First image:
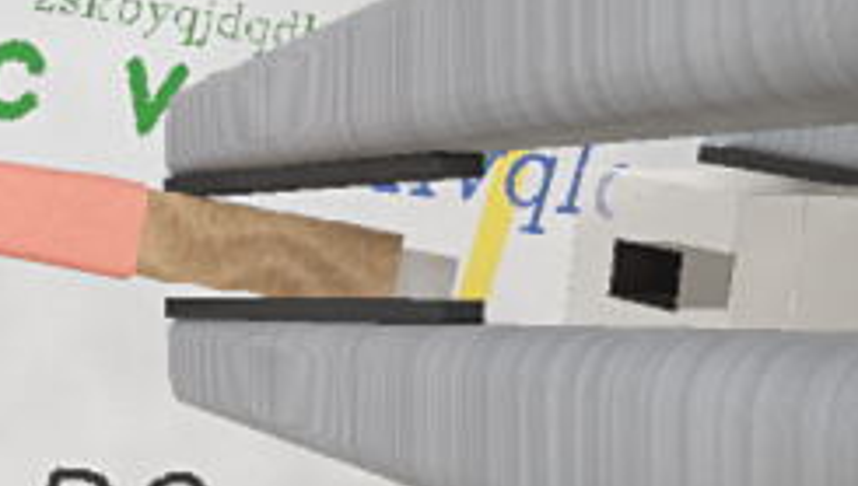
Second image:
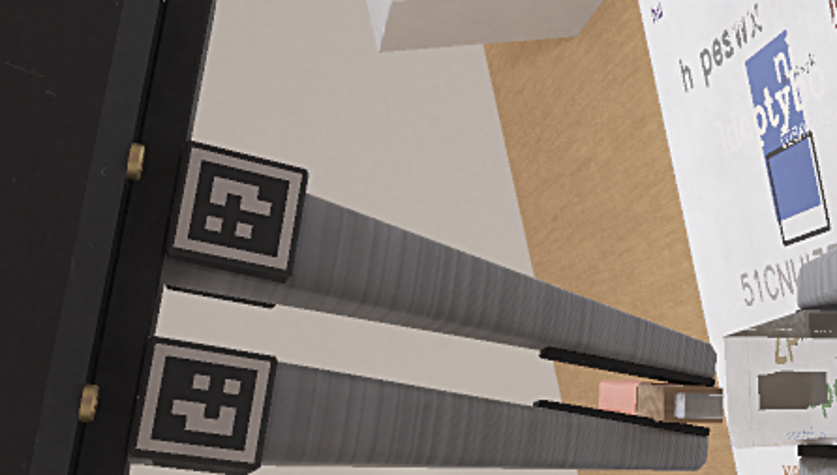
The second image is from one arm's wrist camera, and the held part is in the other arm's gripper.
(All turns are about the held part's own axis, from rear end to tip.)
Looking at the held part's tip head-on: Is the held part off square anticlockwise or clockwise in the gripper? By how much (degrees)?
Anticlockwise, 7 deg

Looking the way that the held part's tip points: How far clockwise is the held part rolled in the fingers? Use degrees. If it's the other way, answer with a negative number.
7

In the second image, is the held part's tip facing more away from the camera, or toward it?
Toward
